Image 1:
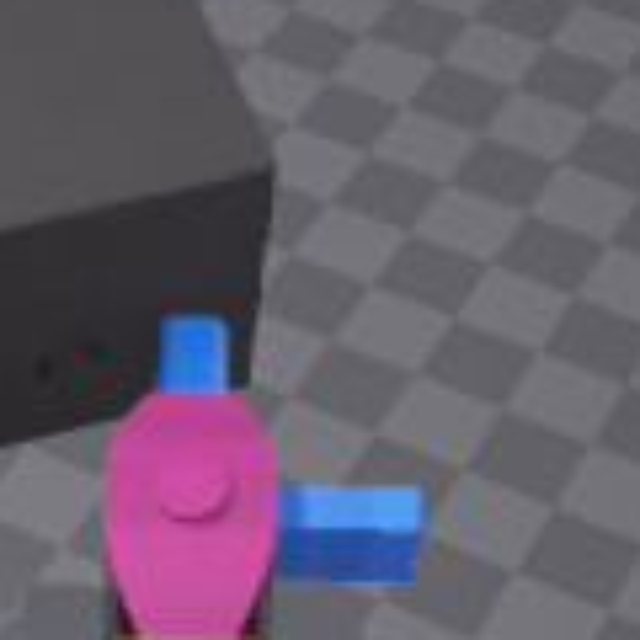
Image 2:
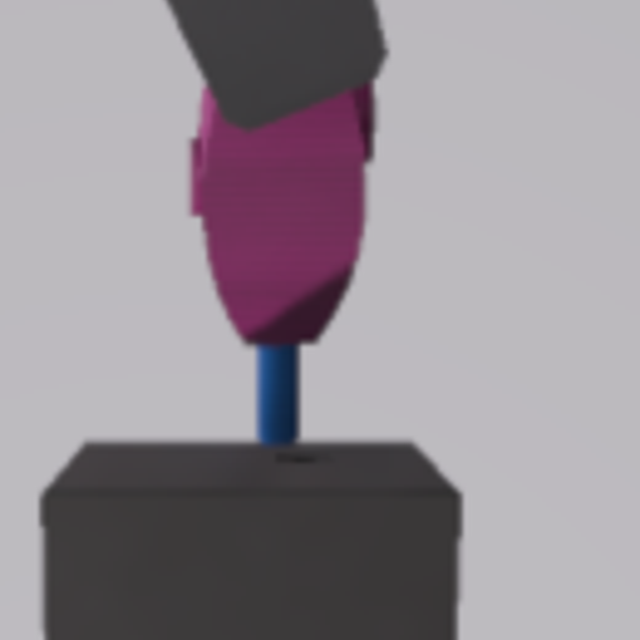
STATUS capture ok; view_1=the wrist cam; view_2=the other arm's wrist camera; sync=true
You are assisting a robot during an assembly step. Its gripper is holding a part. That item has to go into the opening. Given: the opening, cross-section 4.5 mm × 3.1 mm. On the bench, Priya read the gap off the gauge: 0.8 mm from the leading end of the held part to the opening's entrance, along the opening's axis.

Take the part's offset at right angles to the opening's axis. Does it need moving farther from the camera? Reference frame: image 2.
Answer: No.

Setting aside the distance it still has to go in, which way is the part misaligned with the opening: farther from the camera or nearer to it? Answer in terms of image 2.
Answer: Farther

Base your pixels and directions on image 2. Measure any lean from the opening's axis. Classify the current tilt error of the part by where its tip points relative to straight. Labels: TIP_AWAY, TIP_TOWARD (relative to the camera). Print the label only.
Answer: TIP_AWAY
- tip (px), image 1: (193, 329)
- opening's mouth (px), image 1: (71, 361)
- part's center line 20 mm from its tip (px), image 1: (187, 614)
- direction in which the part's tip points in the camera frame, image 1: [0.02, -0.84, 0.55]
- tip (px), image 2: (277, 432)
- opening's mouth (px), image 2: (303, 458)
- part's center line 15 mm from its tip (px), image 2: (279, 172)
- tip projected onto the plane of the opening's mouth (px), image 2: (277, 446)
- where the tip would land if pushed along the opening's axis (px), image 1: (188, 319)

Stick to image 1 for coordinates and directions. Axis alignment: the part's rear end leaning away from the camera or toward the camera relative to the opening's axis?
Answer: toward

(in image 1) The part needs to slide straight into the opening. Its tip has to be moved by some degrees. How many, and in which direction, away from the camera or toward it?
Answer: 7 degrees, toward the camera.
